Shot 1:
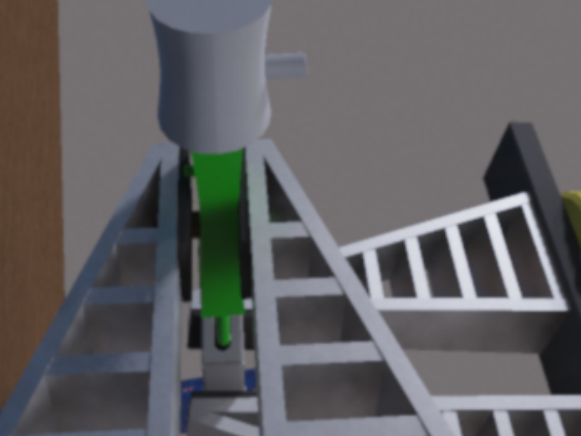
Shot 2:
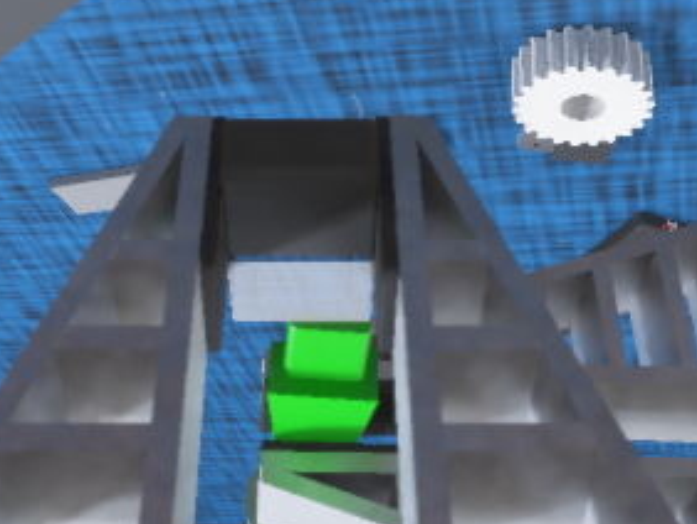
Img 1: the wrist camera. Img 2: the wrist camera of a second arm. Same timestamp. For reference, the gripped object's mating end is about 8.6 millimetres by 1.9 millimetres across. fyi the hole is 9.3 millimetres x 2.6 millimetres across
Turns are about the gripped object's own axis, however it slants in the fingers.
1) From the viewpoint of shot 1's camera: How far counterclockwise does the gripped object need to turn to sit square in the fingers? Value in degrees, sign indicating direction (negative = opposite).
-2

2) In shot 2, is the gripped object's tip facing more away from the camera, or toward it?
Toward
